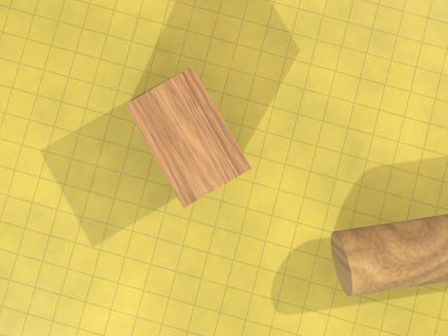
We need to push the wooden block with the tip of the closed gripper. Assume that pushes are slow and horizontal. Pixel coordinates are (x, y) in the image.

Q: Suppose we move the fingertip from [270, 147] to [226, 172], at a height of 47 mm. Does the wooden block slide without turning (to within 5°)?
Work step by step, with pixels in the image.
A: In the image, it goes mostly left.
The center of mass is at [186, 133].
The push's line passes below the center of mass.
Pushing left, below the center of mass, turns it clockwise.
Answer: No.
